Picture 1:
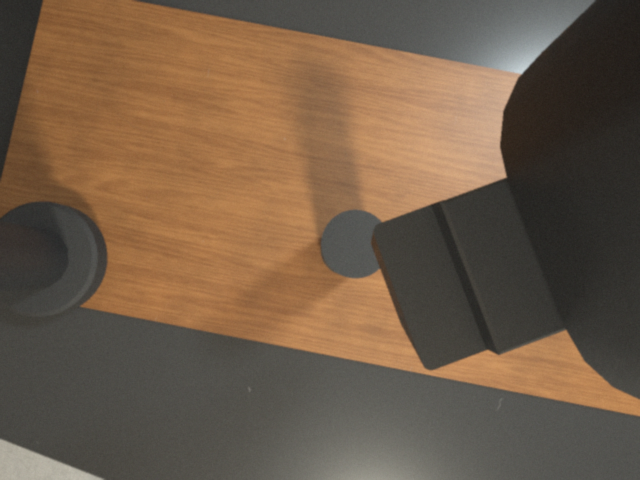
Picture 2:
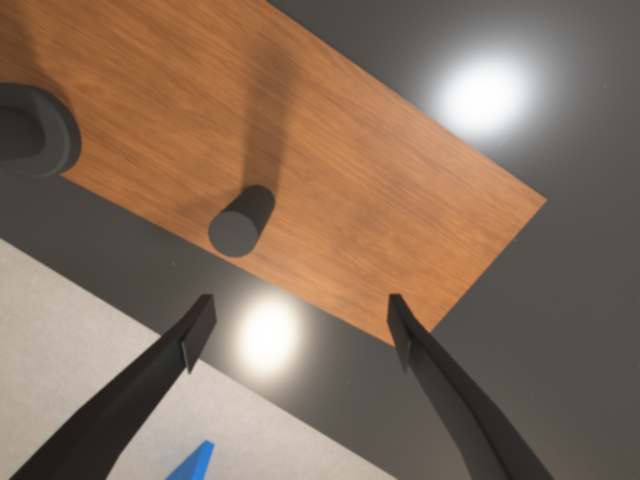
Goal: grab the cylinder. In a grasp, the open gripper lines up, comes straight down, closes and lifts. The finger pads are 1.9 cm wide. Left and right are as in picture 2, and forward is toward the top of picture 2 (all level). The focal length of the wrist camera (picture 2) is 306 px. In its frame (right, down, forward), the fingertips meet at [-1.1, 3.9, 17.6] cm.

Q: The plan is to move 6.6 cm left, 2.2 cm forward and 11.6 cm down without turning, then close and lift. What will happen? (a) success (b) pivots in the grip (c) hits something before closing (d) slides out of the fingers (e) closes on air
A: a

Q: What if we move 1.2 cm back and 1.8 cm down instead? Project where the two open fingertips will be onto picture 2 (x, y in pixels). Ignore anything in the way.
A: [226, 308] and [380, 307]

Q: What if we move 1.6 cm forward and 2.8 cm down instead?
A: [225, 262] and [380, 261]
